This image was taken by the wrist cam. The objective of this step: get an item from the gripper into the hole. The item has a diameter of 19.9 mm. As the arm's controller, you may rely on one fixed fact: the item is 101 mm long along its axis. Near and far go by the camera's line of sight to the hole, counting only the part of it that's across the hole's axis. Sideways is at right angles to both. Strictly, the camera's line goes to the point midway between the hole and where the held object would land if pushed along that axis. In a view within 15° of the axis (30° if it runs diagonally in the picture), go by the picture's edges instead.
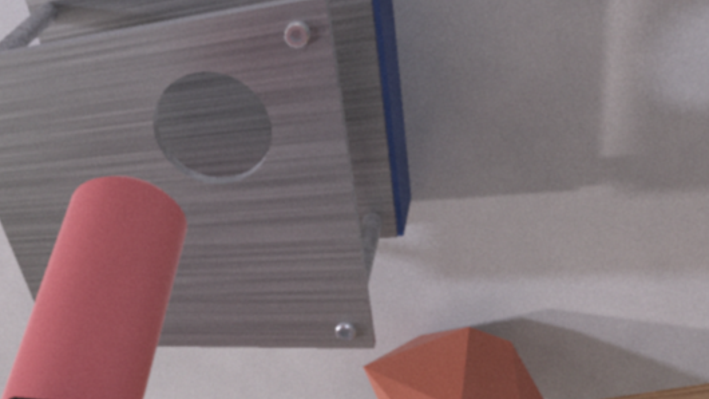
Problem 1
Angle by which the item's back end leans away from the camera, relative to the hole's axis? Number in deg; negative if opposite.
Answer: 14

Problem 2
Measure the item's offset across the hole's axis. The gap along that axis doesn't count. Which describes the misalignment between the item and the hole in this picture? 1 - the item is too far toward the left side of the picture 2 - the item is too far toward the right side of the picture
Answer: 1

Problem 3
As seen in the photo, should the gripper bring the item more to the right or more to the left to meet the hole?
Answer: It should bring it more to the right.

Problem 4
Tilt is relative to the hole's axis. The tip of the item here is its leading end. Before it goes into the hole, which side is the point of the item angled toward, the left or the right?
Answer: It's angled toward the left.

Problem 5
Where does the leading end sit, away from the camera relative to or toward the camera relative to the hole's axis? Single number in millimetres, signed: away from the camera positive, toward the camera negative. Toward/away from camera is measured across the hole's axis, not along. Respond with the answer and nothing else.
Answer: -1.5

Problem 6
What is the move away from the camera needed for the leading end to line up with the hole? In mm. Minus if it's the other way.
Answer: 1.5
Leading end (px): (131, 208)
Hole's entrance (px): (211, 130)
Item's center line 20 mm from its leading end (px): (101, 307)
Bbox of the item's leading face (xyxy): [85, 175, 177, 237]
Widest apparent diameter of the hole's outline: 122 px
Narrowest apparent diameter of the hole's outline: 108 px
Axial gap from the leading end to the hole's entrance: 36.4 mm
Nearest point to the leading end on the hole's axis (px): (153, 229)
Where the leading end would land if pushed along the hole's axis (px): (192, 111)
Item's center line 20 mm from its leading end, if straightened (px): (86, 278)
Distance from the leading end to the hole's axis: 5.2 mm
